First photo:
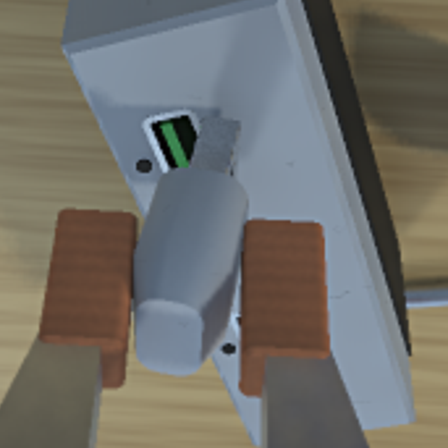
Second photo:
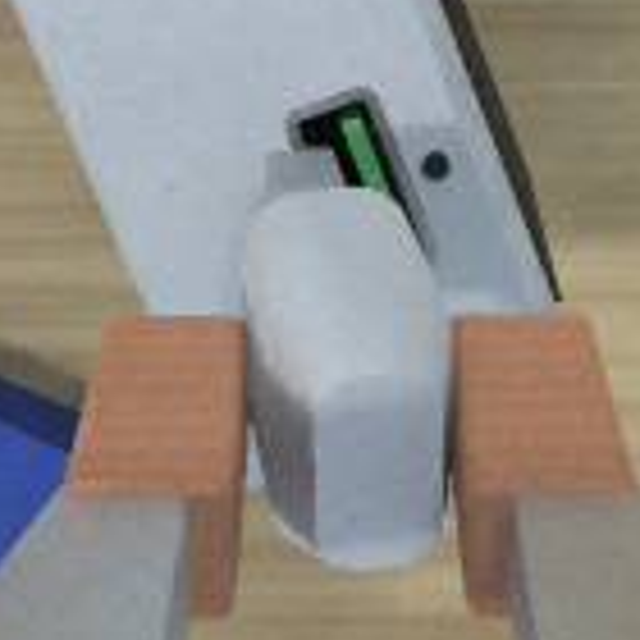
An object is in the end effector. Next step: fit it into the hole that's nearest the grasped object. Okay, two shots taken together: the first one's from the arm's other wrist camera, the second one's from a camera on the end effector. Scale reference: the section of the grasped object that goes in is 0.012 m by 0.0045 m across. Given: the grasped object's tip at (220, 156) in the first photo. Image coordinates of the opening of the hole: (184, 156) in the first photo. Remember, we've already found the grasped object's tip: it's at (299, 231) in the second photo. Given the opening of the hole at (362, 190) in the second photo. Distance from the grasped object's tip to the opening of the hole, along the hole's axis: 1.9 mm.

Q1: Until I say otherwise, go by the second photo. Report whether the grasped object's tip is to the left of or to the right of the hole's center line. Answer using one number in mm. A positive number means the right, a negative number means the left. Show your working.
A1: Tip at (299, 231), hole at (362, 190)
Gap along the axis ≈ 1.9 mm
Pushed straight in, it lands at (300, 219)
Its miss has a component of 61.9 px to the left
Scale that way ≈ 14.68 px/mm
Offset = 61.9 / 14.68 = 4.2 mm
Answer: -4.2
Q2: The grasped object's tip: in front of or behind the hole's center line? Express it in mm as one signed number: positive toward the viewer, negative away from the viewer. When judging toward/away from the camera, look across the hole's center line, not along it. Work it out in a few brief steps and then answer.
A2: The second photo: tip at (299, 231), hole at (362, 190)
The first photo: tip at (220, 156), hole at (184, 156)
Let g be the gap along the axis, d the offset away from the second photo's camera, and s the offset to the right in the second photo
s ≈ -4.2 mm
In the second photo it looks 2.6 mm out along the axis: 0.39 g + 0.92 d + 0.04 s = 2.6
In the first photo it looks -0.3 mm out along the axis: 0.66 g - 0.75 d = -0.3
Solving: g = 2.0 mm, d = 2.2 mm
Answer: -2.2
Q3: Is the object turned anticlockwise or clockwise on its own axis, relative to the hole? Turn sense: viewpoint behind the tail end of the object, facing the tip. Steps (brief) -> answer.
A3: Across its tip, its midline runs from (266, 234) to (332, 229)
Matched to the hole, that would run from (268, 244) to (330, 218)
So it's rolled about 20° clockwise
Answer: clockwise
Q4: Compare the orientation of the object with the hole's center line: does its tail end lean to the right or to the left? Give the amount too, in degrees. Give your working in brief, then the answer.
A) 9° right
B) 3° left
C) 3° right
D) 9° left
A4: Tip at (299, 231)
20 mm back along its center line: (348, 380)
If it were straight, that would be at (293, 377)
The difference has a component of 55.6 px to the right
At about 17.49 px/mm, that's 55.6 / 17.49 = 3.2 mm
Its tail end leans asin(3.2 / 20) = 9° that way, so its tip points to the left
Answer: A
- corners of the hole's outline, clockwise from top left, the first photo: (148, 122), (188, 113), (219, 188), (181, 196)
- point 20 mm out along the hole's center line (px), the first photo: (177, 276)
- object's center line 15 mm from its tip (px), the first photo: (196, 241)
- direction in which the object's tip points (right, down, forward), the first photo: [0.20, -0.69, 0.70]
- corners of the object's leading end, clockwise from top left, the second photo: (264, 150), (331, 146), (333, 310), (268, 315)
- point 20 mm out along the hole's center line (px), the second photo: (367, 327)
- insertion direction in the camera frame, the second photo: [0.01, -0.23, 0.97]
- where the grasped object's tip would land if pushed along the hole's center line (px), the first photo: (220, 145)
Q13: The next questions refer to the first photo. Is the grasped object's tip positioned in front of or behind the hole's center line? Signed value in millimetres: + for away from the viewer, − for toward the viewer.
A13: -2.0
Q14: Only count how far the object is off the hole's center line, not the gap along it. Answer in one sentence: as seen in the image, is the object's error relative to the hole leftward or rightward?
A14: Its error is rightward.
